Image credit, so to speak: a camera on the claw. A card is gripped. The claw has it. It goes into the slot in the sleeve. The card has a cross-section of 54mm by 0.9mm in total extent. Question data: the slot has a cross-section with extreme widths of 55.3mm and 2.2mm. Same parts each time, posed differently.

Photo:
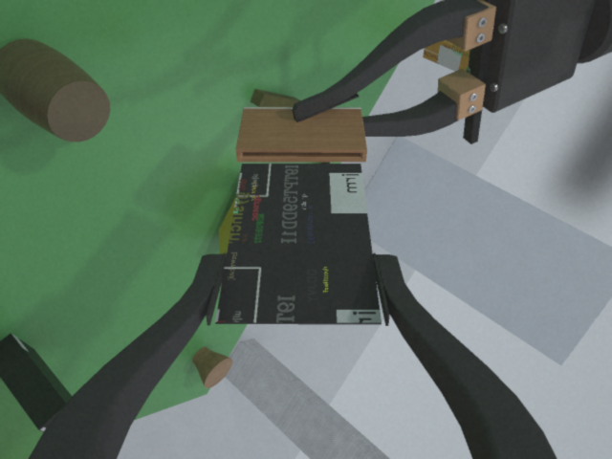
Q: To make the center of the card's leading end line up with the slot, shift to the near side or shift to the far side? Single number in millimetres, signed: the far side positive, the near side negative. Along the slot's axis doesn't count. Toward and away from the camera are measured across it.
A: 0
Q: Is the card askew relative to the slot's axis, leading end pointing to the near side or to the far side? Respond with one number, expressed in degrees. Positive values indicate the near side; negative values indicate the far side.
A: 0
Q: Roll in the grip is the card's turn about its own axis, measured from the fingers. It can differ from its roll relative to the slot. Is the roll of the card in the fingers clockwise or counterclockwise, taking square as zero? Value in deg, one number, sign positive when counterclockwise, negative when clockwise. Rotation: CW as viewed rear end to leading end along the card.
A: 0
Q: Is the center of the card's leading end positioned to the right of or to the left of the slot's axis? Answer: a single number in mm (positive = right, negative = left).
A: 0
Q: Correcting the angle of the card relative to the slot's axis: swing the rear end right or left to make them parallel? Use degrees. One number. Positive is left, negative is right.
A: 0
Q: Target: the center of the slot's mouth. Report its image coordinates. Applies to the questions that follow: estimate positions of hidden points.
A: [301, 155]
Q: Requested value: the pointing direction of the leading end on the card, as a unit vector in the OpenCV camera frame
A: [0.00, -0.70, 0.71]
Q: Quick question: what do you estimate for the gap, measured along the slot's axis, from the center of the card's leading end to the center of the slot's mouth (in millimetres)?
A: 7

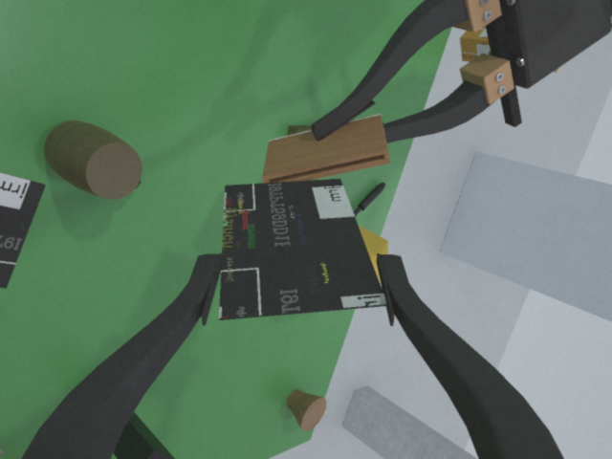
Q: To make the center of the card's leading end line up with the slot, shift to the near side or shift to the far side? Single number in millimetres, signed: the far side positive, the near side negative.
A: -5
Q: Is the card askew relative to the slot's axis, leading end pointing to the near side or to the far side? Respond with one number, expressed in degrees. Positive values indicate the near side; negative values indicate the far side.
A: -5
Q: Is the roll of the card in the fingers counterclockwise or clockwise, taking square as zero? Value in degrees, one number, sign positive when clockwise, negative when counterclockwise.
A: 0
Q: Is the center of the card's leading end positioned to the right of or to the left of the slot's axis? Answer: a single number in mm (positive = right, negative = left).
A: -19
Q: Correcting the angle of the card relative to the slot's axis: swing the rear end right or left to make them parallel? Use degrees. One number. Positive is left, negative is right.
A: 8
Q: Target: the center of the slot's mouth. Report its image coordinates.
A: [325, 170]
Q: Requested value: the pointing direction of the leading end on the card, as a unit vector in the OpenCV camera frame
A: [-0.12, -0.56, 0.82]
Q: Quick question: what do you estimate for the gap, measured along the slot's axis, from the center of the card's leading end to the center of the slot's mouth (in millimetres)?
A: 5

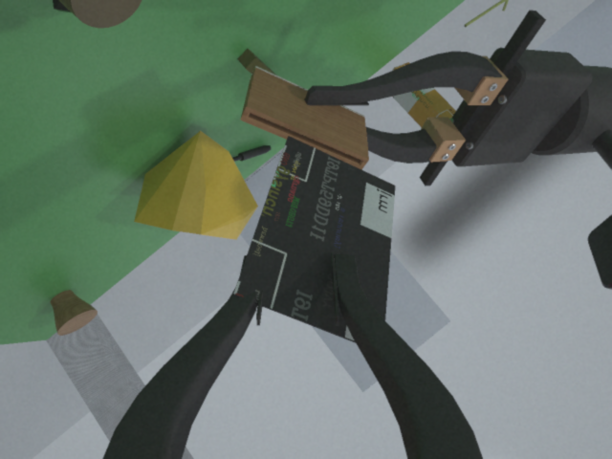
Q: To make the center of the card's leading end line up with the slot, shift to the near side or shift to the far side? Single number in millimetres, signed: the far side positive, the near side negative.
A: -8
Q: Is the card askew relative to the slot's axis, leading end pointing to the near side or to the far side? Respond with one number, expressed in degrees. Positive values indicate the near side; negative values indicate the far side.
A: 1
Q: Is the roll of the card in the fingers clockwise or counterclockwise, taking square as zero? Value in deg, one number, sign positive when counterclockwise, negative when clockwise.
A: -23
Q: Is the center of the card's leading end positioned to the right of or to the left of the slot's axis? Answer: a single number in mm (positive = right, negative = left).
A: 16
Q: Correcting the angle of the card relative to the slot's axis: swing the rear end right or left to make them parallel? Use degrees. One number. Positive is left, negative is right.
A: -8
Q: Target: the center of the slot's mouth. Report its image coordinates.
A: [306, 140]
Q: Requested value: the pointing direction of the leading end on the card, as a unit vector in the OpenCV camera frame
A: [0.18, -0.72, 0.67]
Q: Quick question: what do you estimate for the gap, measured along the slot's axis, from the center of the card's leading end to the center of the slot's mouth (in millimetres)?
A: 5

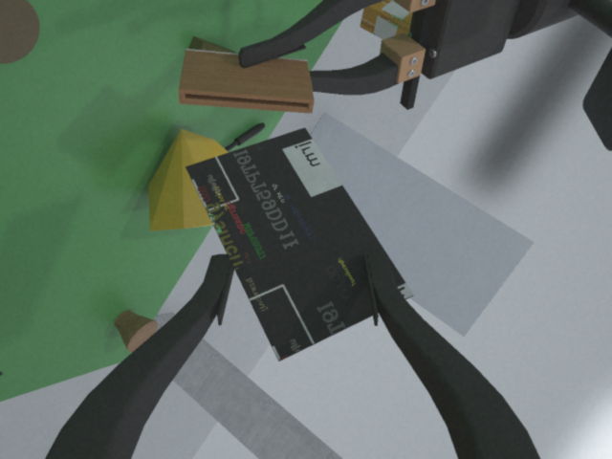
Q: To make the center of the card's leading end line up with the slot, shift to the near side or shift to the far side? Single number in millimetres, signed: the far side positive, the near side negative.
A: -3
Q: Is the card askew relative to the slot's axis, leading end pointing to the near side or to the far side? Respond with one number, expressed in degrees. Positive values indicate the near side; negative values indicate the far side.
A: 13
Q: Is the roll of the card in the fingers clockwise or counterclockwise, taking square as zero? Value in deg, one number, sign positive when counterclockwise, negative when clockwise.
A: -6
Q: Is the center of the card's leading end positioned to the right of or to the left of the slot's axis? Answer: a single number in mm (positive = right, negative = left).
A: 0
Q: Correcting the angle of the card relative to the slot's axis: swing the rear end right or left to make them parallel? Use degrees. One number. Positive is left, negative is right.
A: 24
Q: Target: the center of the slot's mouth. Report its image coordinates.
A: [247, 101]
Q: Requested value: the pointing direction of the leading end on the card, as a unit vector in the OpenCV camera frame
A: [-0.46, -0.79, 0.40]
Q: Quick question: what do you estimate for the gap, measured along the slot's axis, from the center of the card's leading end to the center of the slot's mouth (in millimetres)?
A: 29

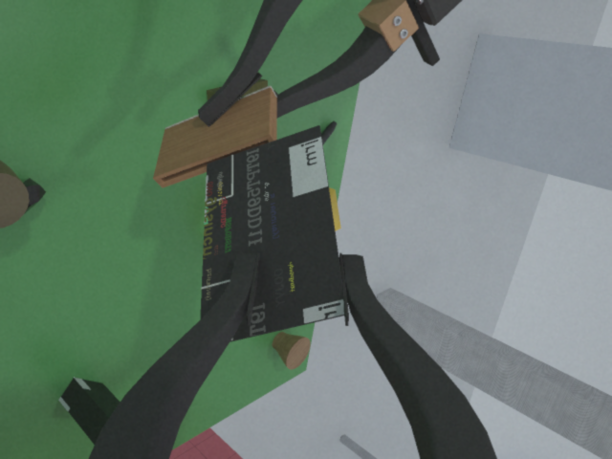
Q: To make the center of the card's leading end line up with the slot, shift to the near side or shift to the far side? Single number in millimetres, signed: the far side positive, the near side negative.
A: 14
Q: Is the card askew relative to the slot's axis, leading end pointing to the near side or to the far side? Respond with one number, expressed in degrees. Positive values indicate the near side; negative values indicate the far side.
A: 5
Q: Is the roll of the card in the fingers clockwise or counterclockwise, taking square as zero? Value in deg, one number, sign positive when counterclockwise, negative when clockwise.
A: 21
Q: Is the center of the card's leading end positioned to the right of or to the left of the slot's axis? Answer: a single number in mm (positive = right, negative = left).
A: 21
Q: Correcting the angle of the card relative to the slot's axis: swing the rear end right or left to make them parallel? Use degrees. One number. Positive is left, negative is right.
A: 4
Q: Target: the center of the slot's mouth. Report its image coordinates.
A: [213, 162]
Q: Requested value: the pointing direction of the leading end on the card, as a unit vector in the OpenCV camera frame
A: [-0.08, -0.83, 0.56]
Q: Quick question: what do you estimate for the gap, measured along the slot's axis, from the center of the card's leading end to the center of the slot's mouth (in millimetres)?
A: 1

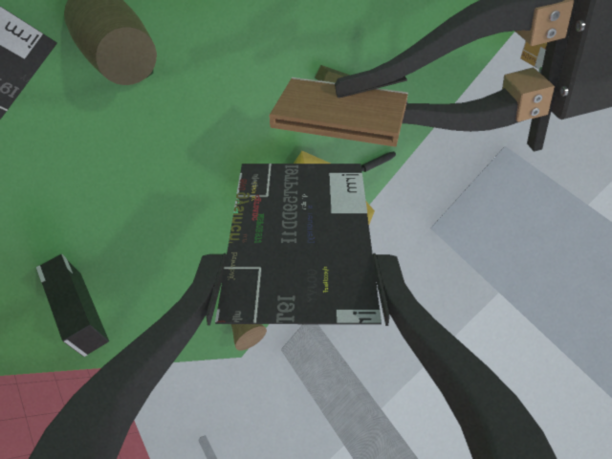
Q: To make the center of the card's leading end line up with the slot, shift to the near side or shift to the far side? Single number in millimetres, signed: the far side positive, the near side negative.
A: -11
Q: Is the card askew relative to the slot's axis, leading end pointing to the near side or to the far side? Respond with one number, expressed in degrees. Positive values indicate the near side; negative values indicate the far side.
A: -6
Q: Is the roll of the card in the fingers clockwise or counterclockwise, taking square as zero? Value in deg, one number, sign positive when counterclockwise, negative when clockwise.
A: 0
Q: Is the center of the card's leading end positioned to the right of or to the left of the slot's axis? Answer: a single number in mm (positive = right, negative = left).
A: -7
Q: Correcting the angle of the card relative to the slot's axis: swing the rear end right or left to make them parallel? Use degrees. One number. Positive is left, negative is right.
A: 14
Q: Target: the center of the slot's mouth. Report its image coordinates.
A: [331, 130]
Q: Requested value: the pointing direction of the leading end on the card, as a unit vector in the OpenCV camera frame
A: [0.00, -0.70, 0.71]
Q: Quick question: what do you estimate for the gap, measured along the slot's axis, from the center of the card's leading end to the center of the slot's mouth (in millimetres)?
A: 17

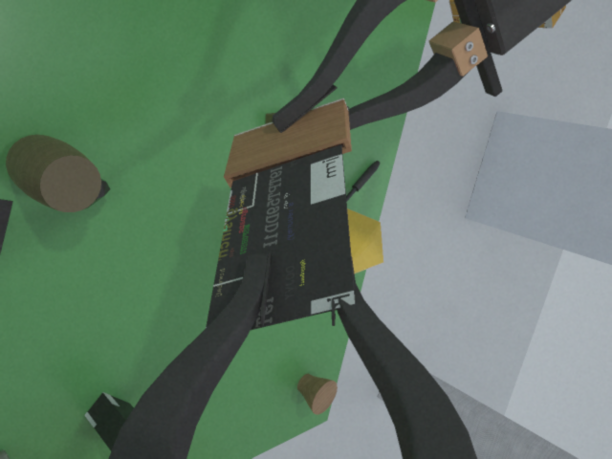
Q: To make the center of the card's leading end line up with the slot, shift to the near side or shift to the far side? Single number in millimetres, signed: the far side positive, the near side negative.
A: 0
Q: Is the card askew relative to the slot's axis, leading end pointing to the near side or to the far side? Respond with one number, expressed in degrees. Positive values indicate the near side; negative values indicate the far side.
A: 2
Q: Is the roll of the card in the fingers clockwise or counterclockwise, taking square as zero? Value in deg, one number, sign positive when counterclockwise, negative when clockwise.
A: 22
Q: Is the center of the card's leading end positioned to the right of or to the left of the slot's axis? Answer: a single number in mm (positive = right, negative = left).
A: 0
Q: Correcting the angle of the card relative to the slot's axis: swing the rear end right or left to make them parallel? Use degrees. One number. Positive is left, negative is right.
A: 1
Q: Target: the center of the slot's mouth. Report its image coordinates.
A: [285, 164]
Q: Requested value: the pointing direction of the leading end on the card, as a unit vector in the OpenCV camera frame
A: [0.00, -0.70, 0.71]
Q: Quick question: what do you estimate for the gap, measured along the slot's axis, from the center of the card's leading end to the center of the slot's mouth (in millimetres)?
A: 1

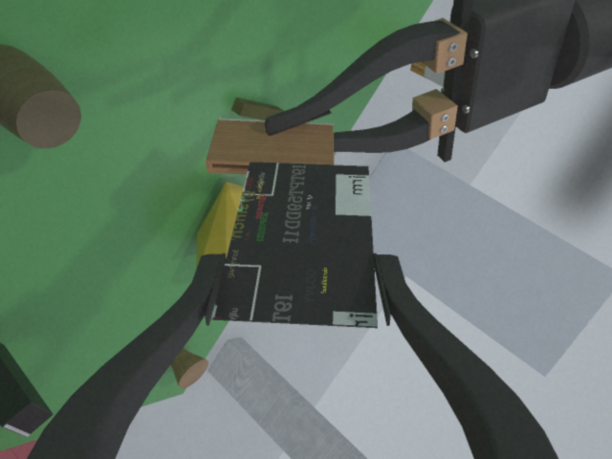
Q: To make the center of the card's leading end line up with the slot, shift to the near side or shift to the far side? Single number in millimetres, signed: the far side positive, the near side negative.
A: 9
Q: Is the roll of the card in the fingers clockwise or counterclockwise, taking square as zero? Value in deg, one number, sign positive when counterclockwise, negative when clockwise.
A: 0
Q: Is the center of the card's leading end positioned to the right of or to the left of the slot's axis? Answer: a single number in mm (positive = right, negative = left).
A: 18
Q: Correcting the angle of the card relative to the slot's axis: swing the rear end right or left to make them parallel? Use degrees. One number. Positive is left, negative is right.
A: -2
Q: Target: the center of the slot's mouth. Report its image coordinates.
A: [270, 169]
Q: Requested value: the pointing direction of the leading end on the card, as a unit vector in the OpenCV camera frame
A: [0.06, -0.70, 0.71]
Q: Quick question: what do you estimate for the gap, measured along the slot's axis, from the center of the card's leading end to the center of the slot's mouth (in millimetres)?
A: 6
